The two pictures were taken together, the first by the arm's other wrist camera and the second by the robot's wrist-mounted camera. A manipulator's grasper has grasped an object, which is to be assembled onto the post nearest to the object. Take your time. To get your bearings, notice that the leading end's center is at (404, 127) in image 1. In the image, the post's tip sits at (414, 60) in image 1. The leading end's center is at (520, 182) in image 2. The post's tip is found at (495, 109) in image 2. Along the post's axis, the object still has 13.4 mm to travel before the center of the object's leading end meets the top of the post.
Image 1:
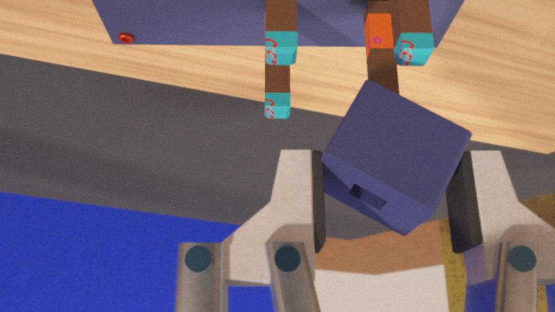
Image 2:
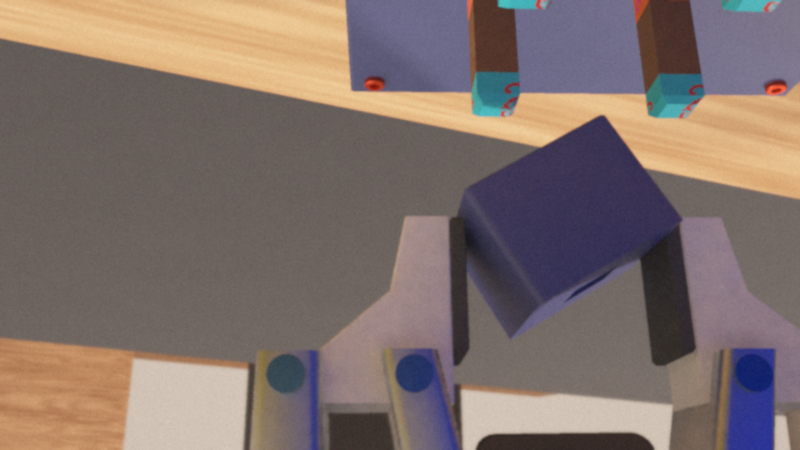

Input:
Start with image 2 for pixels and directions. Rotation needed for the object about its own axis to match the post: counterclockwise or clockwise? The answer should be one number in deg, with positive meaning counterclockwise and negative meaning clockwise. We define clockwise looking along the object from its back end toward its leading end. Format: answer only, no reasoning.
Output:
0
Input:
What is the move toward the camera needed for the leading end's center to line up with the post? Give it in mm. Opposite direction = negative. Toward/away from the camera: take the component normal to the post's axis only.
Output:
-3
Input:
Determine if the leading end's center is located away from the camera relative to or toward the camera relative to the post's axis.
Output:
Toward
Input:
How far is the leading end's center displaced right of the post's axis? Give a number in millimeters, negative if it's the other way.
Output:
3
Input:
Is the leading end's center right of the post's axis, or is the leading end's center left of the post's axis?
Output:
Right
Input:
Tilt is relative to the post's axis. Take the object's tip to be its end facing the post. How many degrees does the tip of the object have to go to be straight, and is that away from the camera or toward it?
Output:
6°, away from the camera
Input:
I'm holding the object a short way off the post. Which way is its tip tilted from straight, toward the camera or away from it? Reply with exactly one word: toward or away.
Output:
toward
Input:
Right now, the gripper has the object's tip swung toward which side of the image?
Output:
Left
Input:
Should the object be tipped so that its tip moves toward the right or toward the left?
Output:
Its tip should move toward the right.
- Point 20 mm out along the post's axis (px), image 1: (424, 151)
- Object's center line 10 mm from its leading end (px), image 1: (383, 167)
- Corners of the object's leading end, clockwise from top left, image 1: (366, 76), (474, 132), (437, 170), (348, 123)
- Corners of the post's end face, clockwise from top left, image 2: (483, 102), (513, 102), (508, 116), (479, 116)
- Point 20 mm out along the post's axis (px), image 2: (502, 235)
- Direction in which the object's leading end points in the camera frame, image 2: [-0.51, -0.82, 0.28]
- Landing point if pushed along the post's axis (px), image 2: (515, 98)
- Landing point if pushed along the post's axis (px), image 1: (399, 69)
